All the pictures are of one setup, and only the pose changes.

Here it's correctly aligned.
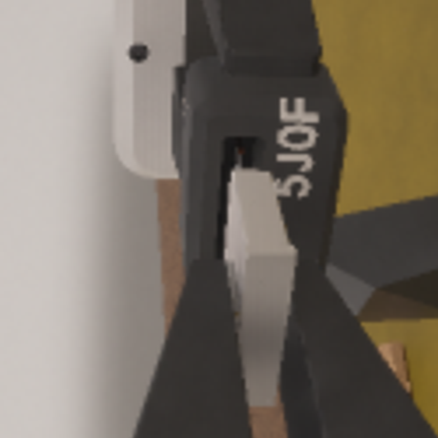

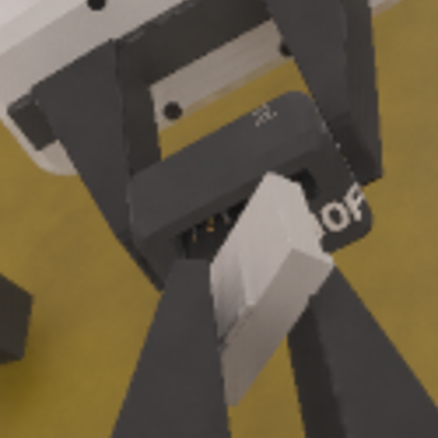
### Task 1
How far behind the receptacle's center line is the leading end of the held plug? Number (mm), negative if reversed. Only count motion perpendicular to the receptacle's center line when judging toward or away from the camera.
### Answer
-4
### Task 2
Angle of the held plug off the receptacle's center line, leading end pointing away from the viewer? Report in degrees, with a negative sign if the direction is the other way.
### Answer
2
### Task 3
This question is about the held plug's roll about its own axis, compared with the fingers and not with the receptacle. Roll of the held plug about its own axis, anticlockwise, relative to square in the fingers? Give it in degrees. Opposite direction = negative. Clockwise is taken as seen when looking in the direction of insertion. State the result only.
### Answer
-24
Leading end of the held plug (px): (244, 243)
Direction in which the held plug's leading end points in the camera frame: [-0.03, -0.63, 0.78]

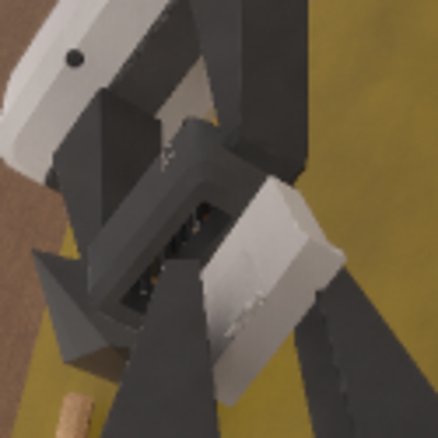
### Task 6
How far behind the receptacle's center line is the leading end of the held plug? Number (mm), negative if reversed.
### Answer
-11
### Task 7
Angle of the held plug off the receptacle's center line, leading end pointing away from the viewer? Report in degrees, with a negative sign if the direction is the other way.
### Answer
7
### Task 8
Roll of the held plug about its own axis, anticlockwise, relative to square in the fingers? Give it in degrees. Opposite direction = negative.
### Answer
-31
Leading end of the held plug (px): (238, 249)
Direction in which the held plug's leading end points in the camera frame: [-0.10, -0.55, 0.83]

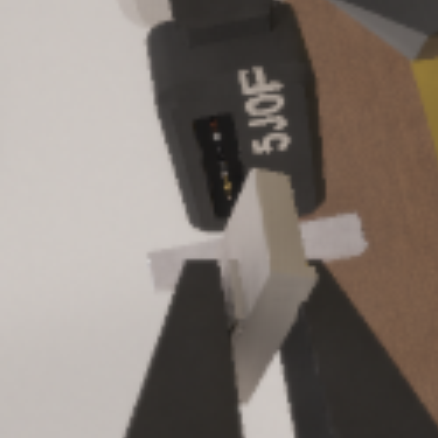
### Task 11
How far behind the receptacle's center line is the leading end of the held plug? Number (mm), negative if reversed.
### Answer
-2
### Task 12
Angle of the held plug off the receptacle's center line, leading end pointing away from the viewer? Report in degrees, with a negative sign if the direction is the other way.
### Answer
11
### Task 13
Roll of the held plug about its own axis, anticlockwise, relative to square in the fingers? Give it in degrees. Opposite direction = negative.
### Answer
-13
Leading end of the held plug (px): (242, 233)
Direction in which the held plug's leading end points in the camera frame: [-0.03, -0.76, 0.65]
